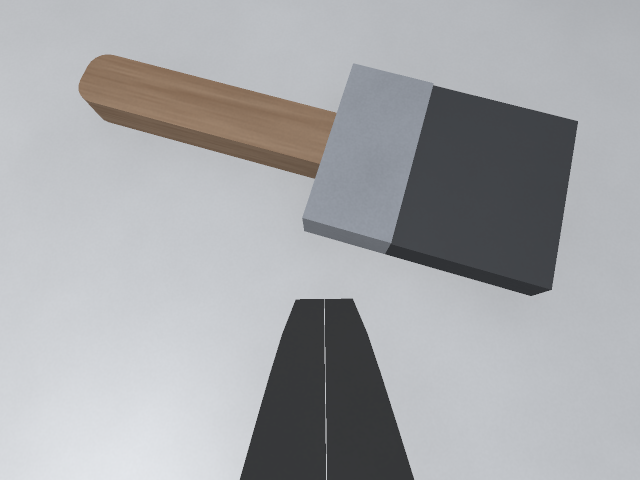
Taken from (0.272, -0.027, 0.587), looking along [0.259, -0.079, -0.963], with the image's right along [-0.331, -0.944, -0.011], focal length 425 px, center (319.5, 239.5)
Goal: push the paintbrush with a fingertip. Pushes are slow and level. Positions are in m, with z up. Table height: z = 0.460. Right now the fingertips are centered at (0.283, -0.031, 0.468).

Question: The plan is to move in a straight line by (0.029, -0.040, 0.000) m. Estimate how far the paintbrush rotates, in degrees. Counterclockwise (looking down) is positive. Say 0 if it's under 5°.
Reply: 19

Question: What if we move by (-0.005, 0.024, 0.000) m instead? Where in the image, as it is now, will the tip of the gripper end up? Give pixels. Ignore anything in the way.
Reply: (246, 361)
